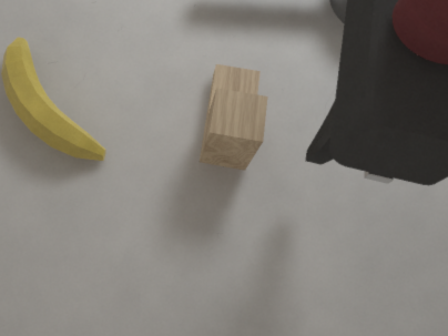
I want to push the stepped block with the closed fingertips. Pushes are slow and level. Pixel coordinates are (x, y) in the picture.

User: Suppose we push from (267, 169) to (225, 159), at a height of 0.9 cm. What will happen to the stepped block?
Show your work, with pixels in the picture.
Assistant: In the picture, it goes mostly left.
The center of mass is at (231, 121). Projected to the push's height, it's at (228, 128).
The push's line passes below the center of mass.
Pushing left, below the center of mass, turns it clockwise.
Answer: It slides, and turns clockwise by about 25° (seen from above).
